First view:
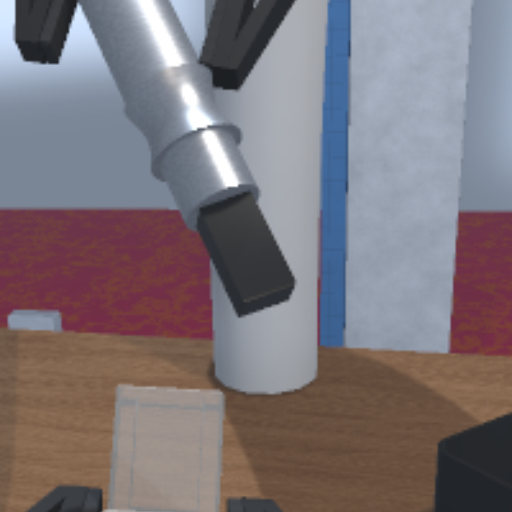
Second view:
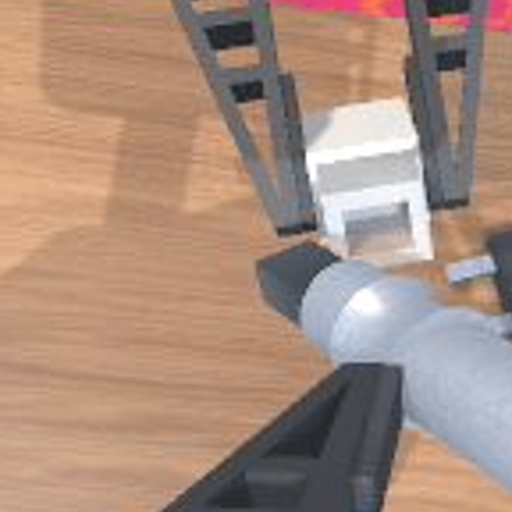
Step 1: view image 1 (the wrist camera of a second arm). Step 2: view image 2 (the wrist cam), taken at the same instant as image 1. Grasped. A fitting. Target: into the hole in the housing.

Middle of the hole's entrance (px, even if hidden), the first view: [170, 398]
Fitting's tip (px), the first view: [267, 301]
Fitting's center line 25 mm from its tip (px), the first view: [204, 170]
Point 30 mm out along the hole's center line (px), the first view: [181, 219]
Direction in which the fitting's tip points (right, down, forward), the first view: [0.35, 0.88, -0.33]
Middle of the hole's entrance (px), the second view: [378, 229]
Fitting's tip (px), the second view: [285, 269]
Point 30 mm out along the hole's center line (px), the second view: [396, 301]
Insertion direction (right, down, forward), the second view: [-0.13, -0.31, 0.94]
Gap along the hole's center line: 16 mm
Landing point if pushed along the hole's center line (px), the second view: [284, 233]
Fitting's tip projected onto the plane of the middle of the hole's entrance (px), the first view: [263, 401]
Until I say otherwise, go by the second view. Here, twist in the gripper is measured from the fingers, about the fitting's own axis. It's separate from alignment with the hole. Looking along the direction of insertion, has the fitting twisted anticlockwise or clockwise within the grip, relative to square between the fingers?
anticlockwise
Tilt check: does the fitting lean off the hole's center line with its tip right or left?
Left
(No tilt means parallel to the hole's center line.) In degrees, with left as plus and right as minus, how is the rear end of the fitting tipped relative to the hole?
-25°
